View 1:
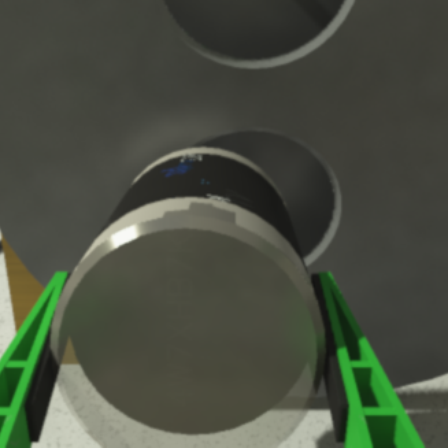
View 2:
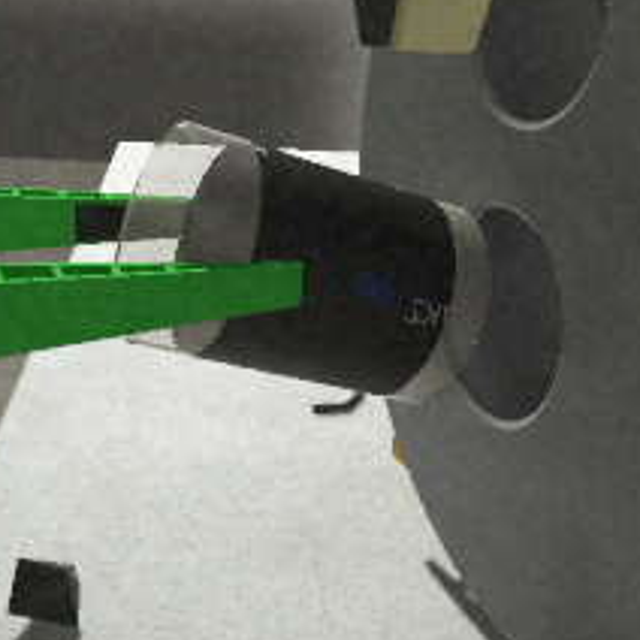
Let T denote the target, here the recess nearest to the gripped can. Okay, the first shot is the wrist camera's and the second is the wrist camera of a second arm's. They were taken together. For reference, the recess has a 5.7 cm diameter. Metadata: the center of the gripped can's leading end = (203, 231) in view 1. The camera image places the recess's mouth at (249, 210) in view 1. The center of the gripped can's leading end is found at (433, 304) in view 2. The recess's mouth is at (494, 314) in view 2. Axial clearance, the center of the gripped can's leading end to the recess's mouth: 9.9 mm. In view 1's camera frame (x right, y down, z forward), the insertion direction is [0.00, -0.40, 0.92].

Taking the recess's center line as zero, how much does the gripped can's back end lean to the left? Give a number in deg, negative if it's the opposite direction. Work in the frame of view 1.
0.8
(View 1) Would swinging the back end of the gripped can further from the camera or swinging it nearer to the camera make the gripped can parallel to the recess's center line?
further
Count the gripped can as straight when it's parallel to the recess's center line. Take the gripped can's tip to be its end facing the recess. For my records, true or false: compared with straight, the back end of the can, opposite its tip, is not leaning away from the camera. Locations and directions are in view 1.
True
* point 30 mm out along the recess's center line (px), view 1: (254, 264)
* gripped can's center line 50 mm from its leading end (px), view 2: (272, 261)
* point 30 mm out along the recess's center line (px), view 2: (393, 322)
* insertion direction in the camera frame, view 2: [0.91, -0.04, 0.41]
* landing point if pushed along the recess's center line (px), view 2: (464, 302)
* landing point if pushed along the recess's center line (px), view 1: (204, 214)
